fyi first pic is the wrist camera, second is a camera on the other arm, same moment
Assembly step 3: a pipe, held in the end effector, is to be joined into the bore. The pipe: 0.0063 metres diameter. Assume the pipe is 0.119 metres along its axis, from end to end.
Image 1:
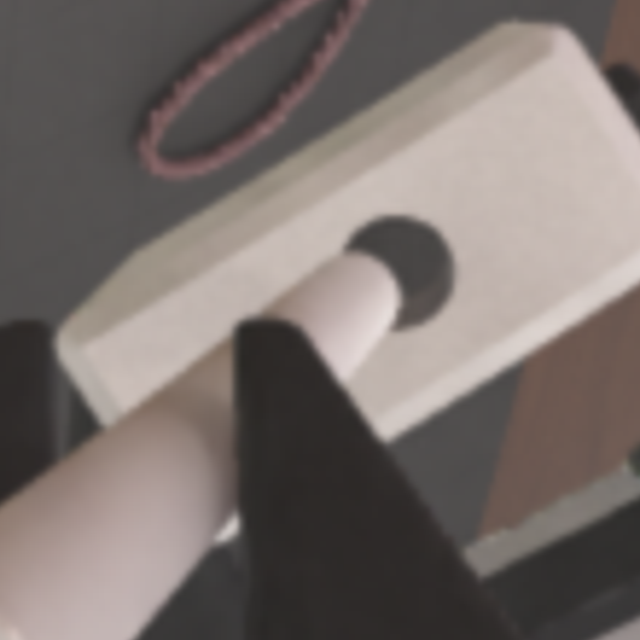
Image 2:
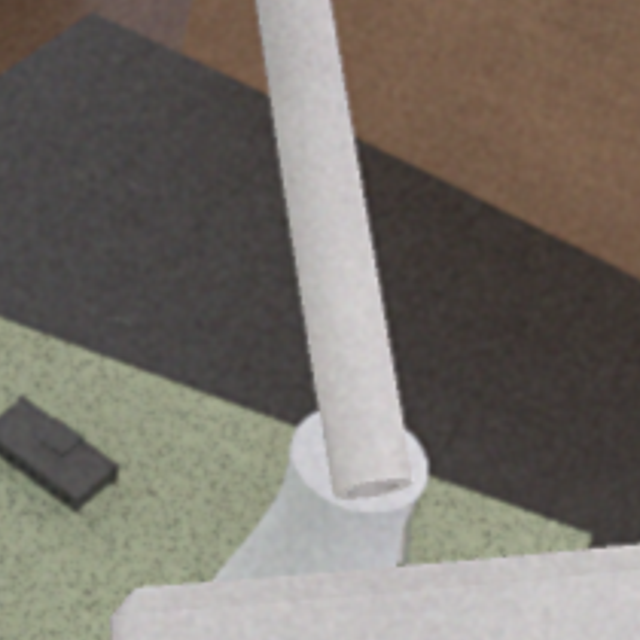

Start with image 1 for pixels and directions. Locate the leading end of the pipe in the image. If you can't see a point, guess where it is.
[351, 298]
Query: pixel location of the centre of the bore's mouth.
[396, 273]
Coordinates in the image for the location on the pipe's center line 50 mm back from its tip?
[255, 392]
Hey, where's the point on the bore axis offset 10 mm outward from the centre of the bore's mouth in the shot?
[397, 286]
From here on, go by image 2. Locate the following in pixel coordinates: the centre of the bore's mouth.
[423, 575]
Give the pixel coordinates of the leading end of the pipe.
[373, 489]
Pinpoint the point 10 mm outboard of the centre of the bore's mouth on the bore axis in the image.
[411, 448]
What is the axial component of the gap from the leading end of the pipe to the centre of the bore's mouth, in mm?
7.1 mm
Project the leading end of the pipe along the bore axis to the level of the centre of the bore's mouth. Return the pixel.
[381, 579]
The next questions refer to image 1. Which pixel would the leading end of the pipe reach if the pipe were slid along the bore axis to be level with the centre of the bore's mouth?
[351, 288]
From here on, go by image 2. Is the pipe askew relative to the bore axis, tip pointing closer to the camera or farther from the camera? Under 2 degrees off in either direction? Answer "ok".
Closer
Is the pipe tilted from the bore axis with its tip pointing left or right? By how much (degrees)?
Right, 4.4 degrees
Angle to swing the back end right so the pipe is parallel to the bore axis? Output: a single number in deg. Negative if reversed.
4.4
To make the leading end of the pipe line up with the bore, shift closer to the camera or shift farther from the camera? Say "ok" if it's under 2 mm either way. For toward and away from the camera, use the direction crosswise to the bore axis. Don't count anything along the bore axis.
ok
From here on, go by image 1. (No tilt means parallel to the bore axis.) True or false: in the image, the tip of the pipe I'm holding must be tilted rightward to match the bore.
False
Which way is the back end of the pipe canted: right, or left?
It's canted left.
